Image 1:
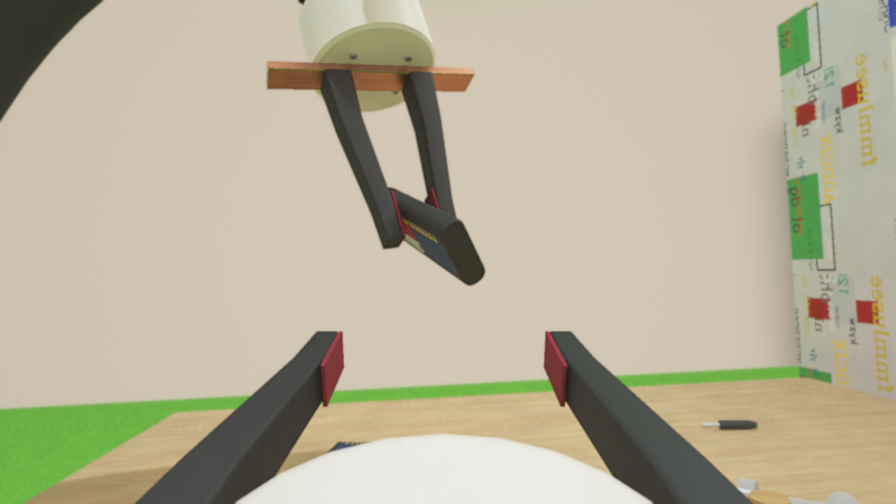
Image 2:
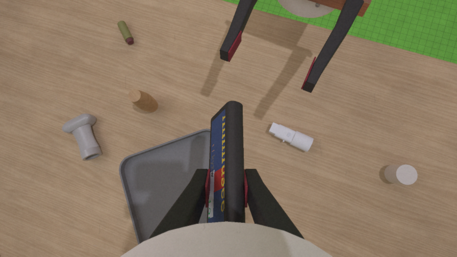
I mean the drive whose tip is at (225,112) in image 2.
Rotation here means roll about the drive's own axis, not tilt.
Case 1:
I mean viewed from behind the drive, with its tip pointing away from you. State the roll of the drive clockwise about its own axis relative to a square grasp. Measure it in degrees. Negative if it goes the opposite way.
28

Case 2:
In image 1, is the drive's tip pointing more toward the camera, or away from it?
toward

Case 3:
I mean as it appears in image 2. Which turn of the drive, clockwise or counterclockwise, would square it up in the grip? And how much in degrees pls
28° counterclockwise

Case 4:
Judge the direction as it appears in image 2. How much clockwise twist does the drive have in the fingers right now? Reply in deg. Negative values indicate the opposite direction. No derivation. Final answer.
28
